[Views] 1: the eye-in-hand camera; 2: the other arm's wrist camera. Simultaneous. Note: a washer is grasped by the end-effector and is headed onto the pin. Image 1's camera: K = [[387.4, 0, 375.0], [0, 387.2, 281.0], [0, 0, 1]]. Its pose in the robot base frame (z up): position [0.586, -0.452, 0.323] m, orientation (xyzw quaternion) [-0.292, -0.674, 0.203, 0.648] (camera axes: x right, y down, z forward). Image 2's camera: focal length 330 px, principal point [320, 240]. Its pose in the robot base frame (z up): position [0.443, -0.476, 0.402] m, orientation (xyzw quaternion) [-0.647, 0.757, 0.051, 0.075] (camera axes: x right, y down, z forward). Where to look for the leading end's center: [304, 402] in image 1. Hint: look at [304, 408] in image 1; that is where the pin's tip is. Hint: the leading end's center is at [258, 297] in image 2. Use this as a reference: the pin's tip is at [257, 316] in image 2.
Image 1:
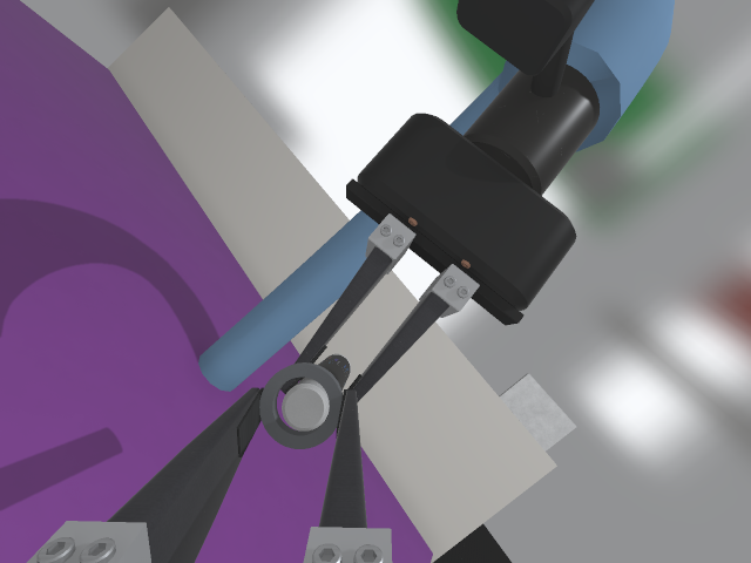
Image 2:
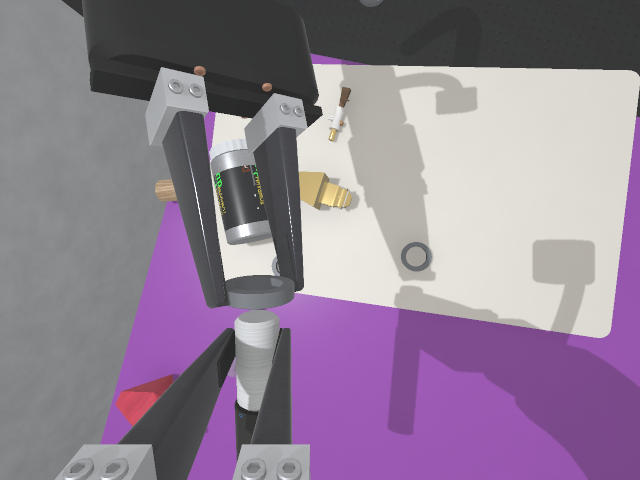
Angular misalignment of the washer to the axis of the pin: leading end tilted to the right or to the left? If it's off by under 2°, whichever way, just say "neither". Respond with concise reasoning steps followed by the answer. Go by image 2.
Leading end at [258, 297]
10 mm back along its center line: [257, 276]
If it were straight, that would be at [257, 276]
The difference has a component of 0.3 px to the right
At about 2.18 px/mm, that's 0.3 / 2.18 = 0.1 mm
Its tail end leans asin(0.1 / 10) = 1° that way, so its leading end points to the left
Answer: neither
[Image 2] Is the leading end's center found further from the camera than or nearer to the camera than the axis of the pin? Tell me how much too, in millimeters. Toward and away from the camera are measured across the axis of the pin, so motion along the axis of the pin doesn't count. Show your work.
Image 2: leading end at [258, 297], pin at [257, 316]
Image 1: leading end at [304, 402], pin at [304, 408]
Let g be the gap along the axis, d the offset away from image 2's camera, and s the offset to the right in image 2
s ≈ 0.7 mm
In image 2 it looks 8.6 mm out along the axis: 0.94 g + 0.35 d = 8.6
In image 1 it looks -1.5 mm out along the axis: 0.26 g + 0.95 d + 0.18 s = -1.5
Solving: g = 10.9 mm, d = -4.7 mm
Answer: 4.7 mm nearer
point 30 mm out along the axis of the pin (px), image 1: [290, 425]
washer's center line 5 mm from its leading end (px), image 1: [301, 405]
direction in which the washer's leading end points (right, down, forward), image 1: [0.01, 0.11, 0.99]
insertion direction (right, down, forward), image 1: [-0.01, 0.11, 0.99]
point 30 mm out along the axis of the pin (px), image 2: [255, 255]
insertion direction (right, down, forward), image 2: [0.00, 0.99, 0.13]
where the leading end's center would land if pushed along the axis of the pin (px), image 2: [258, 319]
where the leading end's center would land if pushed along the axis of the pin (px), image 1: [308, 398]
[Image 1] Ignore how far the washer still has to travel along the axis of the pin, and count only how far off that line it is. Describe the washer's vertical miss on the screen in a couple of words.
Too far up
